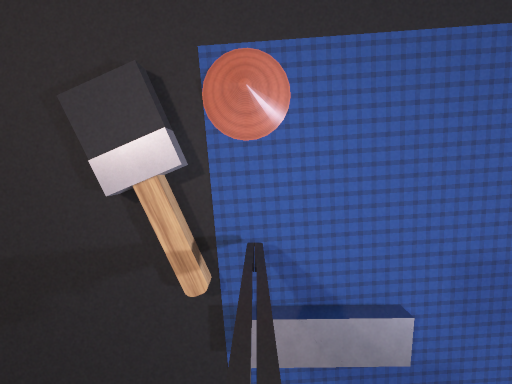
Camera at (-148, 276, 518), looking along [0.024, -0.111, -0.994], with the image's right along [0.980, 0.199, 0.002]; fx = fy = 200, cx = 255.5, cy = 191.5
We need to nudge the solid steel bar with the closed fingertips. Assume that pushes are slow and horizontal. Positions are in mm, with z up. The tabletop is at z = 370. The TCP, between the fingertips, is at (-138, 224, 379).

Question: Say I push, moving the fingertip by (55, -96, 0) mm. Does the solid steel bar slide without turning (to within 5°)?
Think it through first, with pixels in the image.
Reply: The push goes from (254, 244) to (299, 374).
In the image, it goes mostly down.
The center of mass is at (322, 335).
The push's line passes left of the center of mass.
Pushing down, left of the center of mass, turns it counterclockwise.
Answer: No.

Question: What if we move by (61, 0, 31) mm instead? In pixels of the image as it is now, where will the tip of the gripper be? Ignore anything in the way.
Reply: (358, 284)
